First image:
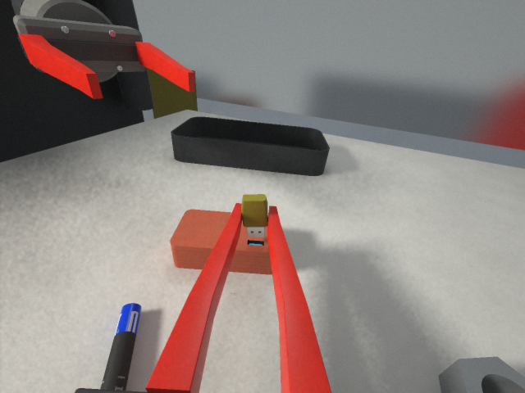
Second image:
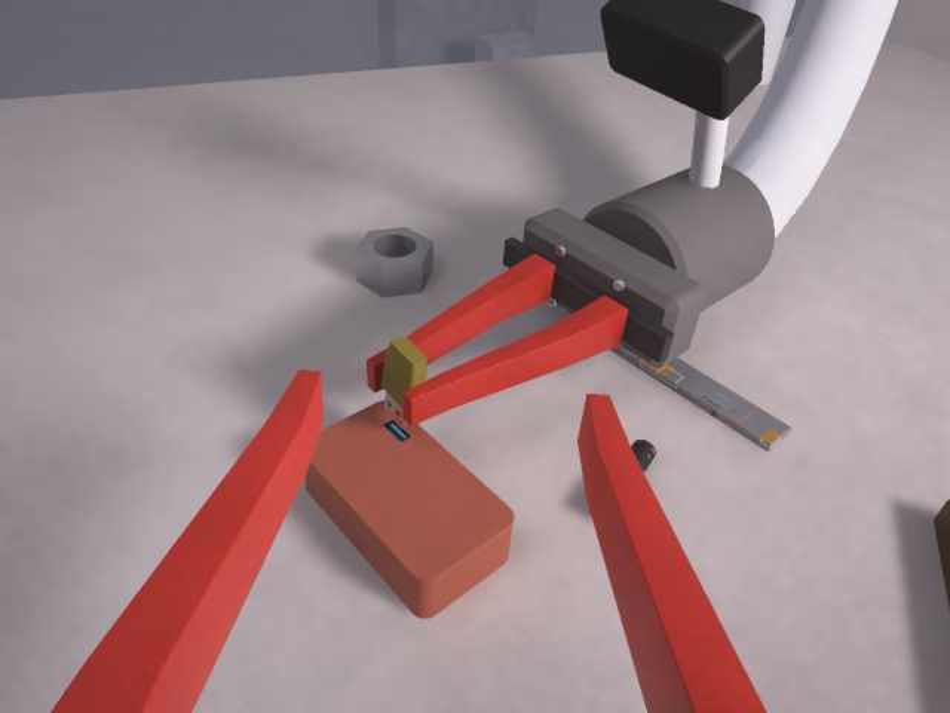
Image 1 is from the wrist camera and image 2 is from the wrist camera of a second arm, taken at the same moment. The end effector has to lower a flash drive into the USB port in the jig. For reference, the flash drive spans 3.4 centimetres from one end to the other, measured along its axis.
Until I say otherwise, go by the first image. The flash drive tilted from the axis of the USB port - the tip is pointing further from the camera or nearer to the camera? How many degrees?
6° further
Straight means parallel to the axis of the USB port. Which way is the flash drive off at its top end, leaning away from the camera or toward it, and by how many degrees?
Toward the camera, 6°
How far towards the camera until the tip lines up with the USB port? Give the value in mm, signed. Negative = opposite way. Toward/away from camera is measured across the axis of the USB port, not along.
0
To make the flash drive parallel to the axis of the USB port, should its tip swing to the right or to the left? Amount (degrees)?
6° left
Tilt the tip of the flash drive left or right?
Left
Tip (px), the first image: [256, 235]
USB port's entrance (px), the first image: [255, 242]
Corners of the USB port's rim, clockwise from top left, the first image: [247, 239], [264, 241], [264, 245], [247, 244]
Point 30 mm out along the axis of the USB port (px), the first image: [258, 209]
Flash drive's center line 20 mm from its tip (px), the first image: [255, 214]
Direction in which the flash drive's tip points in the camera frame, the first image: [0.03, 0.79, 0.61]
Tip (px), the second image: [396, 417]
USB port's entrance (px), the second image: [396, 430]
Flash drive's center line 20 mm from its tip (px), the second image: [403, 379]
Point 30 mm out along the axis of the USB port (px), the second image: [395, 372]
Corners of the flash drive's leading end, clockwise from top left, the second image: [382, 409], [392, 405], [410, 424], [401, 429]
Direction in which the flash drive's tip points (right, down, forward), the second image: [-0.20, 0.75, 0.63]
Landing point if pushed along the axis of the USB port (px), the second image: [396, 430]
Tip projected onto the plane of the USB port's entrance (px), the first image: [255, 242]
